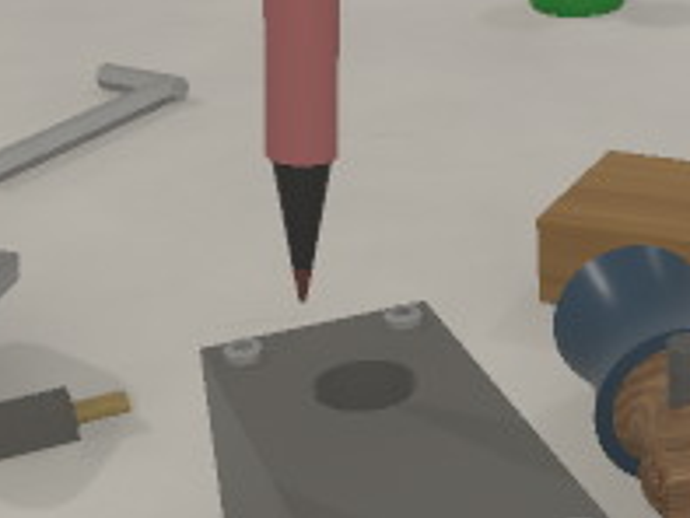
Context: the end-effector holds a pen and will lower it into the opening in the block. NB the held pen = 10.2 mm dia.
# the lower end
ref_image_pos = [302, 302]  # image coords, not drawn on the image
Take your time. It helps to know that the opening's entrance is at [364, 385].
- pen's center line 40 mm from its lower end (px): [301, 31]
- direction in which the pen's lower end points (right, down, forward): [-0.05, 0.93, 0.38]
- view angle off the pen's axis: 68°
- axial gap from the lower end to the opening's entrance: 0.012 m
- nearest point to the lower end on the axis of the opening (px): [358, 314]
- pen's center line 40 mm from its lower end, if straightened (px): [274, 37]
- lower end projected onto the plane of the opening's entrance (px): [310, 371]
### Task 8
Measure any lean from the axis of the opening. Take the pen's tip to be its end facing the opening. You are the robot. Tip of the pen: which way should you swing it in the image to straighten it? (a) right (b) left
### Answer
a
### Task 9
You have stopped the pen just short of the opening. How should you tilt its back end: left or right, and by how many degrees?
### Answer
Left, 5°
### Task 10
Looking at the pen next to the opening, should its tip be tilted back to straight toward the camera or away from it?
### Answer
Its tip should be tilted back away from the camera.
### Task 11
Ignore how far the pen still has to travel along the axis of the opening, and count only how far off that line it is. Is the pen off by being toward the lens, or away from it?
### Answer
Away from the lens, 6 mm.
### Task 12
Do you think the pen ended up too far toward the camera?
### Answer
No
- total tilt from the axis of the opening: 7°
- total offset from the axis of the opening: 0.010 m
